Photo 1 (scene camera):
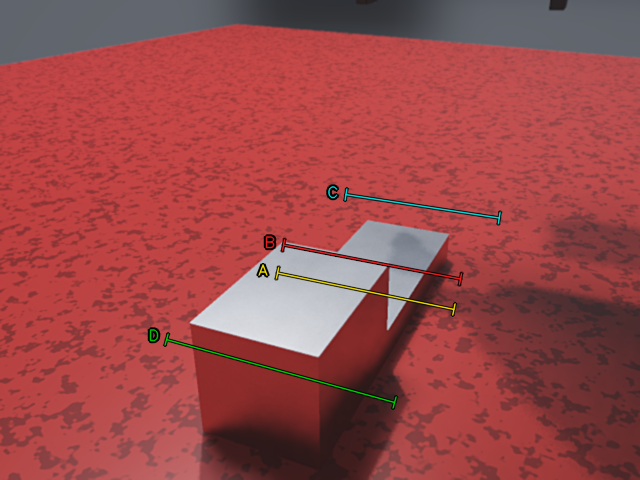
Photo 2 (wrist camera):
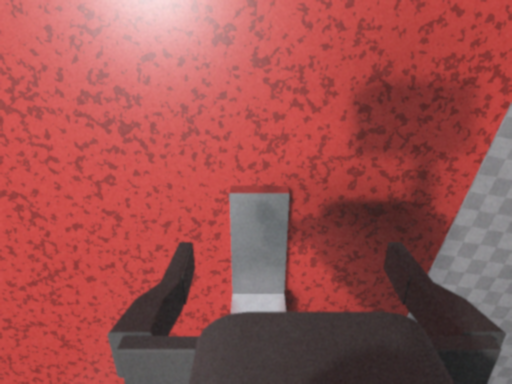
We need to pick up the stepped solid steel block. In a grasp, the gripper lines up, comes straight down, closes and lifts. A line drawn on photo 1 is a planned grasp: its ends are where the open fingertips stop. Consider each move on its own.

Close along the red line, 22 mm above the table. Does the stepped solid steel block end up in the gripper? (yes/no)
no

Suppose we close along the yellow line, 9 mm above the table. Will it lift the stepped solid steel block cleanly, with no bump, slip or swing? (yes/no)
no

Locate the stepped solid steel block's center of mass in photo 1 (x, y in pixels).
(329, 319)
